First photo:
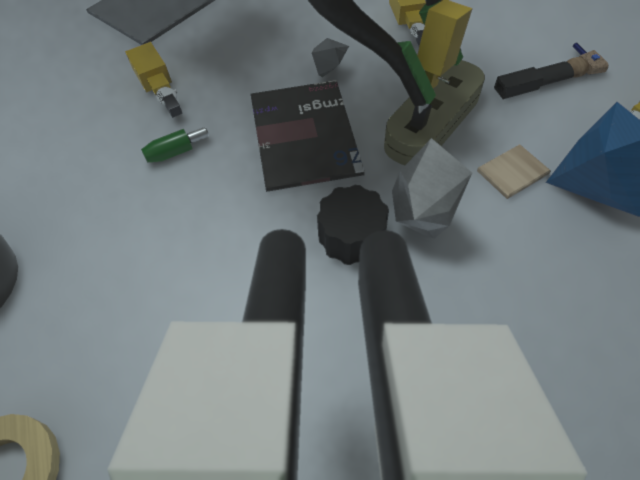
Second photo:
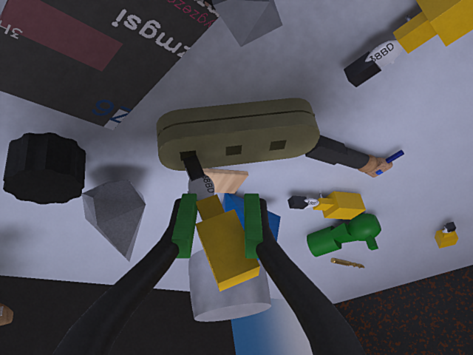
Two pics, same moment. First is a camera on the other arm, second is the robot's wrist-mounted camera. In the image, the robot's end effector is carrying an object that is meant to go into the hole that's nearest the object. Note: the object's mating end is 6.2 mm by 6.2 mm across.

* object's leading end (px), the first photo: [418, 125]
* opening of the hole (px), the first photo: [413, 126]
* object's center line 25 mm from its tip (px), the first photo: [431, 78]
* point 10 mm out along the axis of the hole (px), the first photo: [416, 111]
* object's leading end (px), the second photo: [190, 160]
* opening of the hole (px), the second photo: [188, 155]
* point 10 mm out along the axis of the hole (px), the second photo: [190, 175]
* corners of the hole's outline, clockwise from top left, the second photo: [179, 152], [195, 150], [196, 159], [180, 161]
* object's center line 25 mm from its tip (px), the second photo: [210, 208]
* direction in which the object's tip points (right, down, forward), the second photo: [-0.38, -0.81, 0.45]
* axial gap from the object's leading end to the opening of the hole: 1.3 mm
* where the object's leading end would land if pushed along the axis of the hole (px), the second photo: [189, 157]
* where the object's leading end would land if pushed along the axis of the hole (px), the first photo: [417, 127]

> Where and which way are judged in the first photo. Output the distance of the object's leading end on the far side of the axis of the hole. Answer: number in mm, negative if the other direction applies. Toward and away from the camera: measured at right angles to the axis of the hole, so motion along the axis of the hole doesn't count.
-0.3

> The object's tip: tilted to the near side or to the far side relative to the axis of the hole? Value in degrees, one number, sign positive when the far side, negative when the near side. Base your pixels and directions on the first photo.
-12

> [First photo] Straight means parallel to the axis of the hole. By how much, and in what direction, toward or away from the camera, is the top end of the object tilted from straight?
12° away from the camera

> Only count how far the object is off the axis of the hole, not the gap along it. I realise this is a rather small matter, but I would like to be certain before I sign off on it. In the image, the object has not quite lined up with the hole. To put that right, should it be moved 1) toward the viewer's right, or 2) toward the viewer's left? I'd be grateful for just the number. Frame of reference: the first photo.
2

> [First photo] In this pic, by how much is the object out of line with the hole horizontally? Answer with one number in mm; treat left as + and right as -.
-1.9 mm

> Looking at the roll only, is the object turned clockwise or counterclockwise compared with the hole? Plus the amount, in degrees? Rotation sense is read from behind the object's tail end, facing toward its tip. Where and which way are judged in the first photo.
2° counterclockwise

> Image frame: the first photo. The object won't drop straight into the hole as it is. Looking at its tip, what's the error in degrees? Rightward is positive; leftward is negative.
-5°

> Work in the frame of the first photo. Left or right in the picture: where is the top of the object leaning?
Right
